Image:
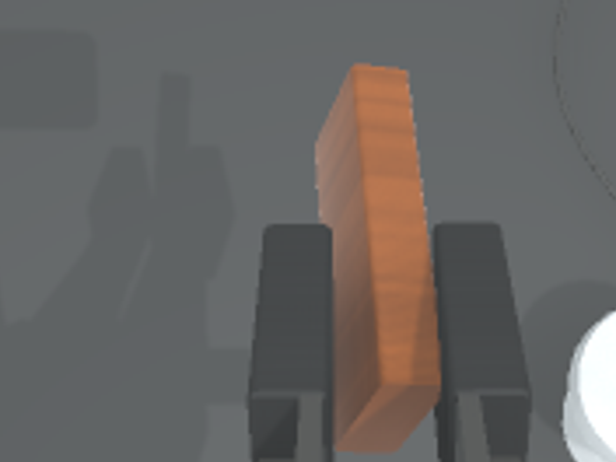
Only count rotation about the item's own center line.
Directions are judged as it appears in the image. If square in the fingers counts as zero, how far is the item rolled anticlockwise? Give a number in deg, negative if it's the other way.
-17
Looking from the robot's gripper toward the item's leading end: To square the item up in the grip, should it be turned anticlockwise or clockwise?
anticlockwise
